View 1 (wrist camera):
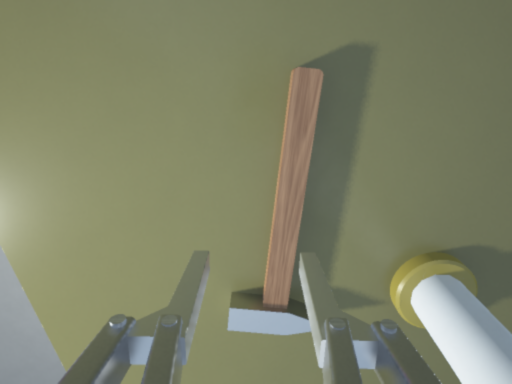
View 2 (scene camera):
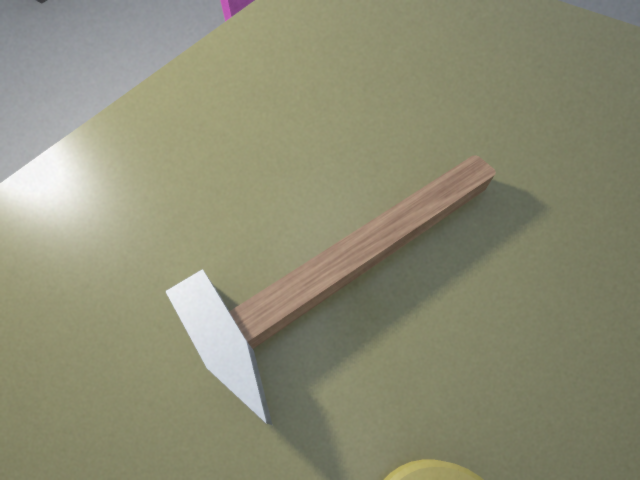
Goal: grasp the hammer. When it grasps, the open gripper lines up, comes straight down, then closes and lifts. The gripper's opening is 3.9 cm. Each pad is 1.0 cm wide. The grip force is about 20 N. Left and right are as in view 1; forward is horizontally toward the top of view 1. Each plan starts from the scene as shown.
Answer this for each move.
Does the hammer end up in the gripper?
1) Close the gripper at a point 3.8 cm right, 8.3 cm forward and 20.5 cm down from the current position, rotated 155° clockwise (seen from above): No.
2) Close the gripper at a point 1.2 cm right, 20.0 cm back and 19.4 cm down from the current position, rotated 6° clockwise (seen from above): No.
